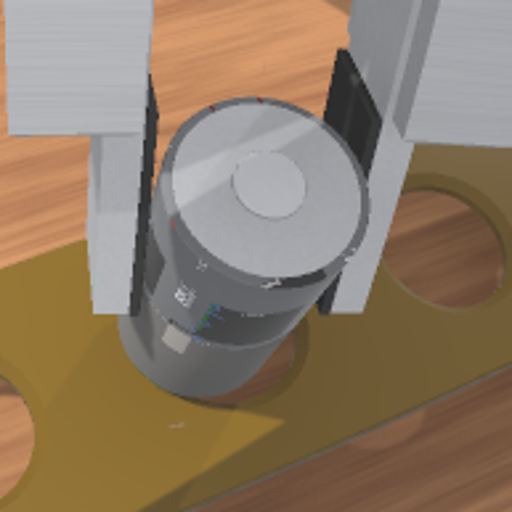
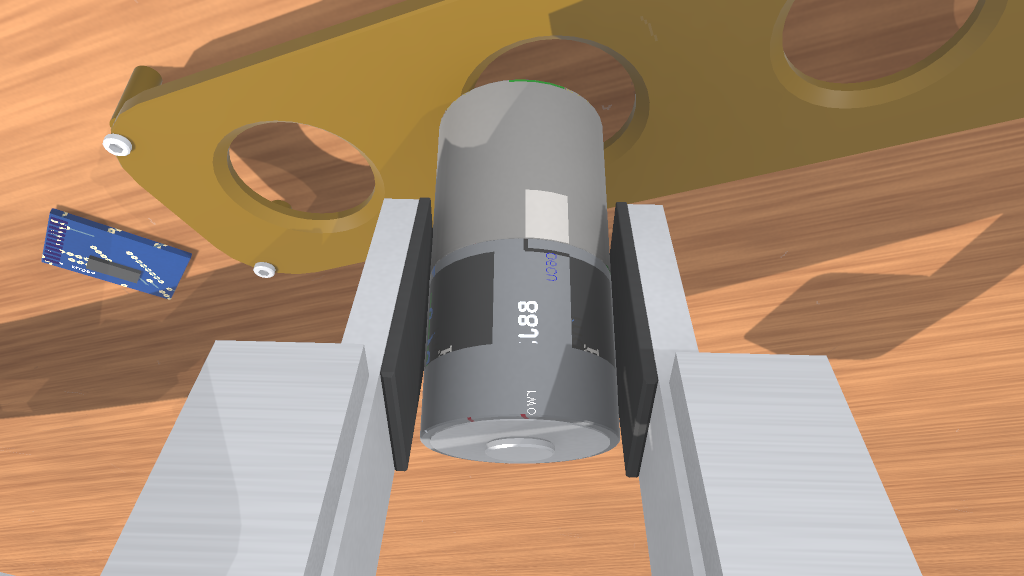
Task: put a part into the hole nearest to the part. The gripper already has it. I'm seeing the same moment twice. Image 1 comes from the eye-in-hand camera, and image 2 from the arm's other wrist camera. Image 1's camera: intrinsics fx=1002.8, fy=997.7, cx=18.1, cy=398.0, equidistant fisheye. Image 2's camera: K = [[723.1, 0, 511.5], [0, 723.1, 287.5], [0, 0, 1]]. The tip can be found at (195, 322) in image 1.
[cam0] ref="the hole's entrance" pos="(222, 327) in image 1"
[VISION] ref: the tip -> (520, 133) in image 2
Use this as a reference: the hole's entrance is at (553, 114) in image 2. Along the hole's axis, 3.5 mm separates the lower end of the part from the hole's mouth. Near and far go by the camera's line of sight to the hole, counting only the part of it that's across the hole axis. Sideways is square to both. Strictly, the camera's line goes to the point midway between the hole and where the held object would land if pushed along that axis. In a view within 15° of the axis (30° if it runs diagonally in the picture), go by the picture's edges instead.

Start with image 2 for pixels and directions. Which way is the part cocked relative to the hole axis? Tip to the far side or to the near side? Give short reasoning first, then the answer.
If it were straight, the part would be seen about 45° from end-on
It's seen about 52° from end-on
Its tail end leans 52 - 45 = 7° to the far side, so its tip points to the near side
Answer: Near side

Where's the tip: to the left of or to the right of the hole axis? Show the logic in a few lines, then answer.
Tip at (520, 133), hole at (553, 114)
Gap along the axis ≈ 3.5 mm
Pushed straight in, it lands at (521, 117)
Its miss has a component of 32.3 px left
Scale that way ≈ 6.17 px/mm
Offset = 32.3 / 6.17 = 5.2 mm
Answer: Left

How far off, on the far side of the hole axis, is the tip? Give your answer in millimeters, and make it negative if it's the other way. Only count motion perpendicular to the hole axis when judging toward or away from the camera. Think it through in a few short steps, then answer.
Image 2: tip at (520, 133), hole at (553, 114)
Image 1: tip at (195, 322), hole at (222, 327)
Let g be the gap along the axis, d the offset away from image 2's camera, and s the offset to the right in image 2
s ≈ -5.2 mm
In image 2 it looks 2.8 mm out along the axis: 0.69 g + 0.72 d + 0.02 s = 2.8
In image 1 it looks -0.9 mm out along the axis: 0.47 g - 0.79 d + 0.39 s = -0.9
Solving: g = 3.5 mm, d = 0.7 mm
Answer: 0.7
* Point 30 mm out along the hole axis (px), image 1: (257, 235)
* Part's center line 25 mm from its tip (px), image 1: (226, 265)
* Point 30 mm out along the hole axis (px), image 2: (554, 267)
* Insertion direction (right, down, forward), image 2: [0.03, -0.84, 0.54]
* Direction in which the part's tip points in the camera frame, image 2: [0.01, -0.90, 0.43]
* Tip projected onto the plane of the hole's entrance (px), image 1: (192, 331)

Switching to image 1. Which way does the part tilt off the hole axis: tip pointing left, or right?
Left

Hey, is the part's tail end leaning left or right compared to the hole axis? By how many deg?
Right, 4°

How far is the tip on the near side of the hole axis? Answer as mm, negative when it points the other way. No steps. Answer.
2.8

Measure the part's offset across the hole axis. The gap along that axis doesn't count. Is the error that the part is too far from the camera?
No
